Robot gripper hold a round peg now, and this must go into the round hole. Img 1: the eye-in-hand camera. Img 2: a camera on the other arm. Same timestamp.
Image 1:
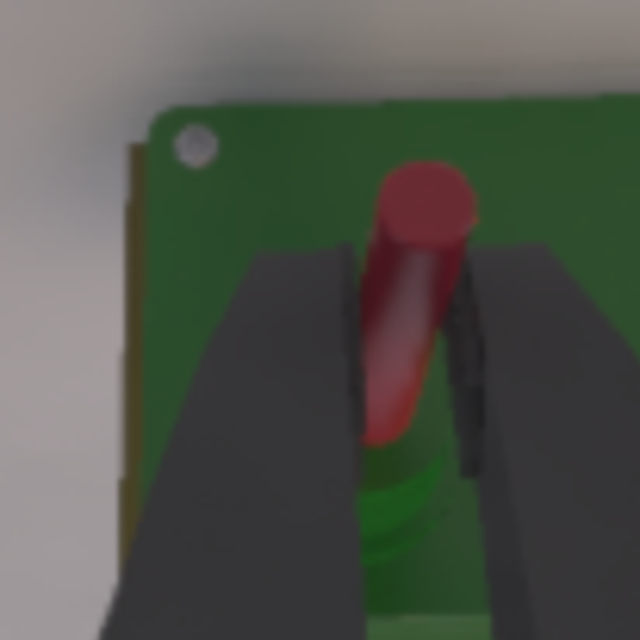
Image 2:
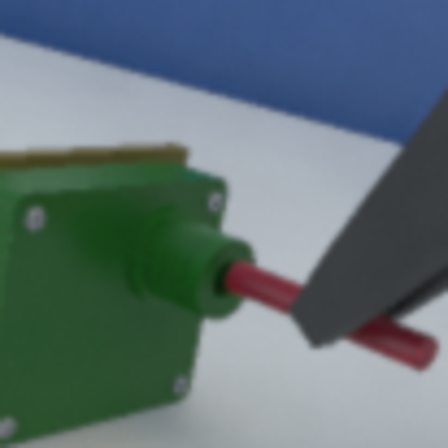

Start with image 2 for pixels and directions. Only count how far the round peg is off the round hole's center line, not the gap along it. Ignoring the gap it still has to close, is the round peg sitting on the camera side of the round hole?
Yes
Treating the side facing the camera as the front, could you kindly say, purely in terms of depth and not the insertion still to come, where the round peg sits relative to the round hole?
In front of it
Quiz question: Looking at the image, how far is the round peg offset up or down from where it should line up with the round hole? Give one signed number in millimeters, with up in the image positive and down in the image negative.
+2 mm
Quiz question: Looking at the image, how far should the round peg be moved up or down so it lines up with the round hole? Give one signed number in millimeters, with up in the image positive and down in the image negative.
-2 mm
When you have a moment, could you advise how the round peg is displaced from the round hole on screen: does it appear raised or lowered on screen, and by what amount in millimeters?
Raised, 2 mm
